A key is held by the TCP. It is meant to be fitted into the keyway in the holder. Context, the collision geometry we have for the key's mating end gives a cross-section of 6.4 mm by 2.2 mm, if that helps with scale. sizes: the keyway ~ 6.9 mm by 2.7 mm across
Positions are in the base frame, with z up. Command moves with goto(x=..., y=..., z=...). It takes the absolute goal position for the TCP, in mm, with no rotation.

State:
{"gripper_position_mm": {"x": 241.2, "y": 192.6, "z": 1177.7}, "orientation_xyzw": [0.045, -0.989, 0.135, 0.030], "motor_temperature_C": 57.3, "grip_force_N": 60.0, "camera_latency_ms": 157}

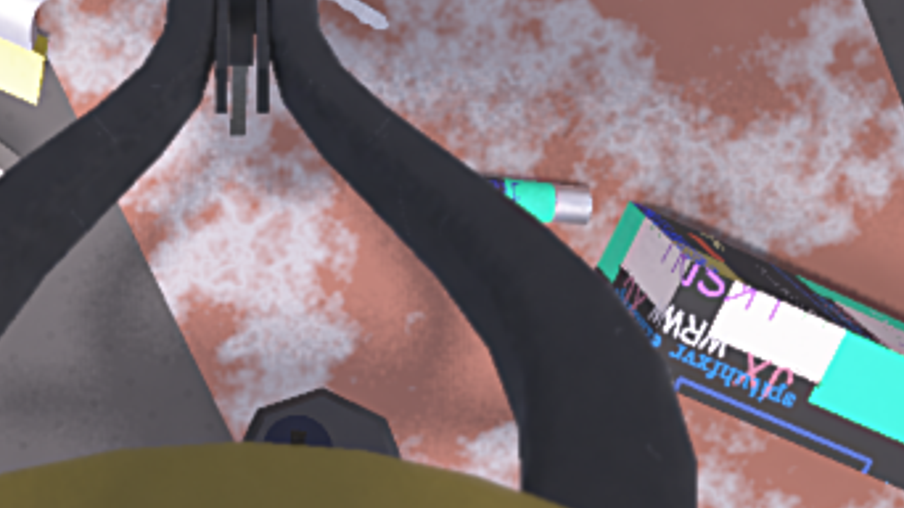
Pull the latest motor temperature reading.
57.3 C

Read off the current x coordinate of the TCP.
241.2
